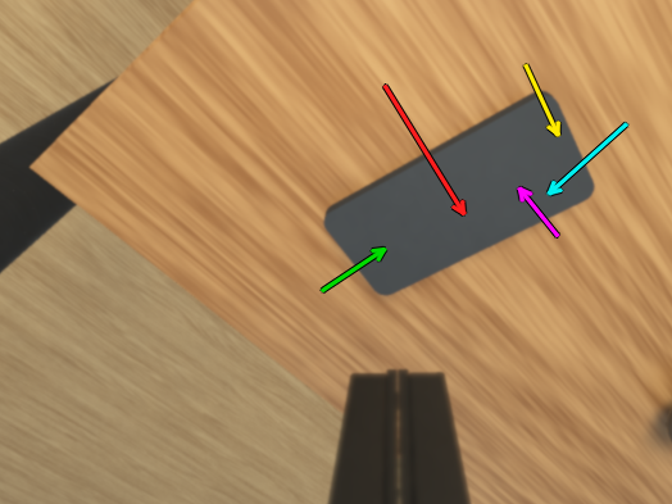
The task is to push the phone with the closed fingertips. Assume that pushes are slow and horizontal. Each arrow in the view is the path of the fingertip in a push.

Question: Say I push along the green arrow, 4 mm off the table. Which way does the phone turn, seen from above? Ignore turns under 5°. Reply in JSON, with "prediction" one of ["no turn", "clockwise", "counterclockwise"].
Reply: {"prediction": "no turn"}
